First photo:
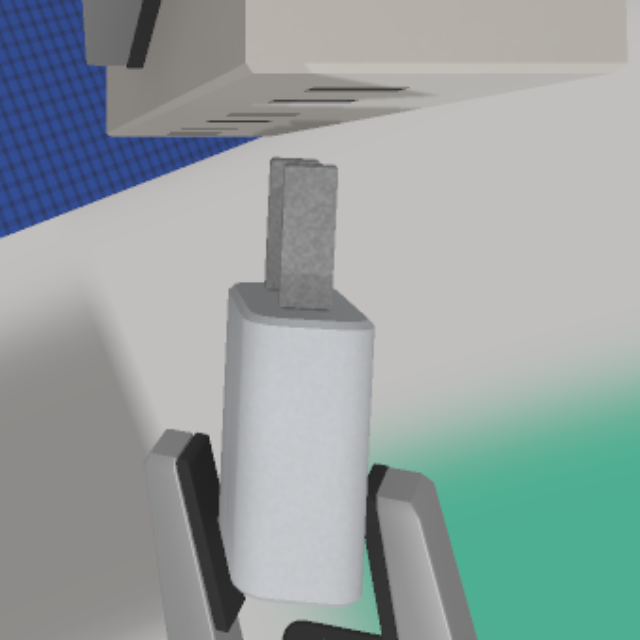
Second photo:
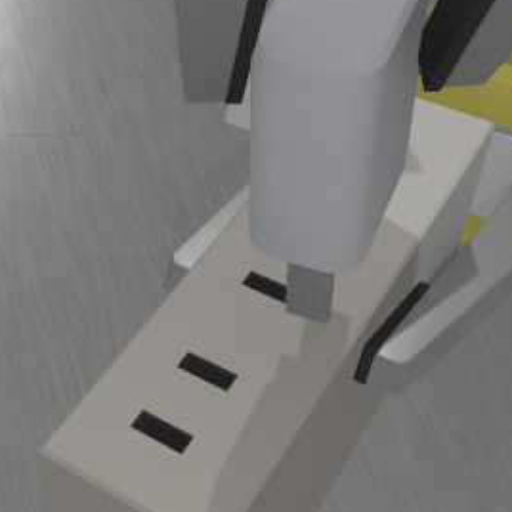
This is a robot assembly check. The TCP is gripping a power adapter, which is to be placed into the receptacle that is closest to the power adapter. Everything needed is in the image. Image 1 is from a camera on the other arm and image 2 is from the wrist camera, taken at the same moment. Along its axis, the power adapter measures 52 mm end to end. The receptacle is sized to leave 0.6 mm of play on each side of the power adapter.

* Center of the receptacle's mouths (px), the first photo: [250, 118]
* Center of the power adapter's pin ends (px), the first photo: [302, 161]
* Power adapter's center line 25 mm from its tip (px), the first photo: [293, 352]
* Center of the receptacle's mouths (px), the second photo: [288, 263]
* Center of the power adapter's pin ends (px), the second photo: [322, 285]
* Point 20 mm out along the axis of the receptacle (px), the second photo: [301, 168]
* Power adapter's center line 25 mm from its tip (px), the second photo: [331, 164]
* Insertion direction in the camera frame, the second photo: [0.04, 0.75, 0.66]
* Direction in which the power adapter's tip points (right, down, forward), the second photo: [0.12, 0.72, 0.69]
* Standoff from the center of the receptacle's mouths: 5 mm
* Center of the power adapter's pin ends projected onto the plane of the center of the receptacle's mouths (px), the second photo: [317, 308]
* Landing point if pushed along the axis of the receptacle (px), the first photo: [301, 121]

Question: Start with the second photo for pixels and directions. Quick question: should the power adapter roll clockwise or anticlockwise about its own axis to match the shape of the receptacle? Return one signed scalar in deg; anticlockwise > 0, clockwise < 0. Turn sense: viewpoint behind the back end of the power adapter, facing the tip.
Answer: -7

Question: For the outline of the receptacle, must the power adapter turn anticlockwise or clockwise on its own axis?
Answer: Clockwise

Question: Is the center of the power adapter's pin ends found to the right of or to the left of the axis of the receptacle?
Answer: Right

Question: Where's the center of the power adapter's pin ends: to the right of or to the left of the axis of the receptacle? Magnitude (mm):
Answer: Right, 6 mm

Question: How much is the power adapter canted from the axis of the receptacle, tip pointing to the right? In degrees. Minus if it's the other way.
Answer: 4

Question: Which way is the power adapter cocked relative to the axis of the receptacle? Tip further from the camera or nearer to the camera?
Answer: Further

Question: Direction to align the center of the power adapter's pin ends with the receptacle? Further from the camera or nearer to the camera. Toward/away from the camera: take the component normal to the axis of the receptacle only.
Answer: Further

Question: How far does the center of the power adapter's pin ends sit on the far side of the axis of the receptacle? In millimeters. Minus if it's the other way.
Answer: -9

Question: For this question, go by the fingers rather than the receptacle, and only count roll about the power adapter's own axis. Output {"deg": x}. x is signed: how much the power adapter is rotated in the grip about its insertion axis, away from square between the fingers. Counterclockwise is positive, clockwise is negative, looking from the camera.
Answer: {"deg": -30}

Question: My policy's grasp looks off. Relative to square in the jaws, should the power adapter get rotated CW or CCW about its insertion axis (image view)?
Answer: CCW

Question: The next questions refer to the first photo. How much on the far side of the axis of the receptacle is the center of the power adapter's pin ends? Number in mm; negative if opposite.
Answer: 8
